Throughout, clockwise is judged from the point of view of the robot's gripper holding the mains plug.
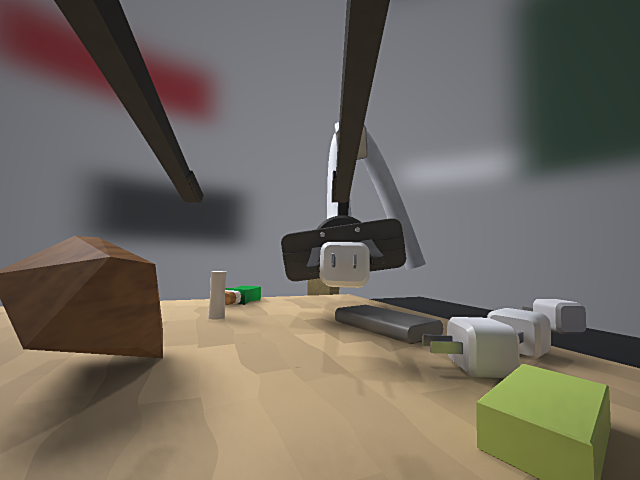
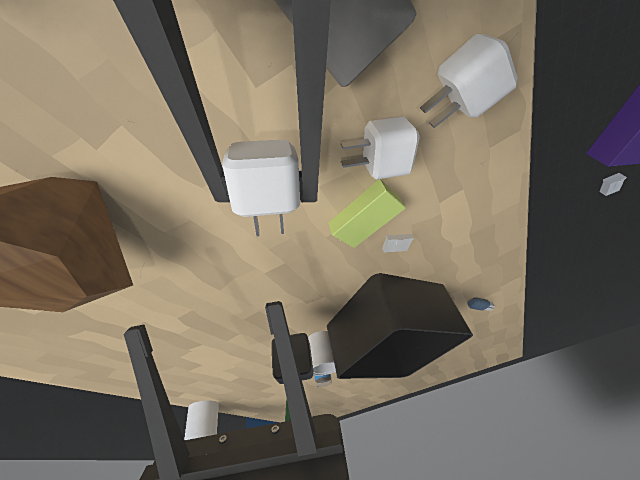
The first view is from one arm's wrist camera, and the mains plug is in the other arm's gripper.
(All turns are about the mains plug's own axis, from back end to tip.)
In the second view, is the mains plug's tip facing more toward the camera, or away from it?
Away

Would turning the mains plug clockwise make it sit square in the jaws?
Yes

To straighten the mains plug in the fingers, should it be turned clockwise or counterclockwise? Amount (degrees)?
10 degrees clockwise
